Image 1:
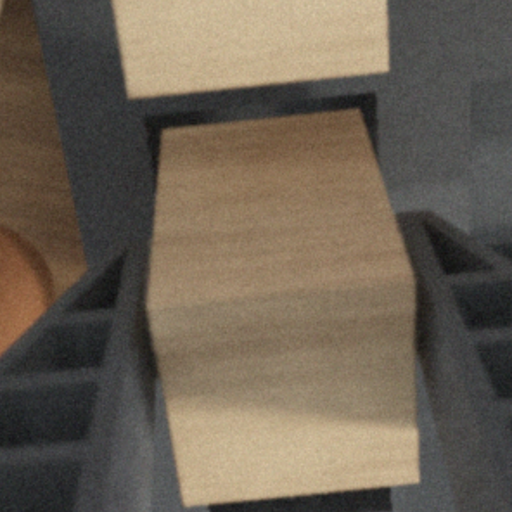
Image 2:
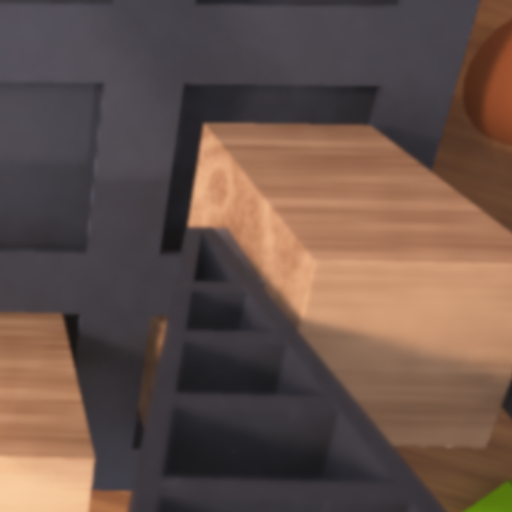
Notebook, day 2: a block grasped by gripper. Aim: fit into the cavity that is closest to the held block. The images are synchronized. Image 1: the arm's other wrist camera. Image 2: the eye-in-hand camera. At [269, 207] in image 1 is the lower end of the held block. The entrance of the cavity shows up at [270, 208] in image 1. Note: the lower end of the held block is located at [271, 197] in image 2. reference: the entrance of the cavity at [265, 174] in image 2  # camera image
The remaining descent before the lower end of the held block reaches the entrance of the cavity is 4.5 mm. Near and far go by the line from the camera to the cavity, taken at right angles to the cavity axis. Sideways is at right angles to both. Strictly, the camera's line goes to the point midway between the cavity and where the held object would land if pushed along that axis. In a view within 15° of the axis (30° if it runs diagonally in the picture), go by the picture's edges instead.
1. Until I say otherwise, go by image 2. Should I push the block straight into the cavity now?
Yes. It's lined up and straight, so guide it straight in.
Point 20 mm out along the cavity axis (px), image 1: [276, 272]
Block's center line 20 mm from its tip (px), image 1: [276, 272]
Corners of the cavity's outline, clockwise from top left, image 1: [142, 116], [376, 91], [384, 292], [175, 313]
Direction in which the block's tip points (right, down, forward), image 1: [-0.04, -0.54, 0.84]
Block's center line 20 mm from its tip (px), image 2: [315, 250]
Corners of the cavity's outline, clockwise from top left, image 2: [183, 83], [382, 86], [340, 258], [159, 254]
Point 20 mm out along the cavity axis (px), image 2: [307, 223]
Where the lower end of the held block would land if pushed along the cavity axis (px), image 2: [263, 187]
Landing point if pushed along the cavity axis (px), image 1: [268, 194]
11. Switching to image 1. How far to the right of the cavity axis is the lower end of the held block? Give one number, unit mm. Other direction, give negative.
0.0
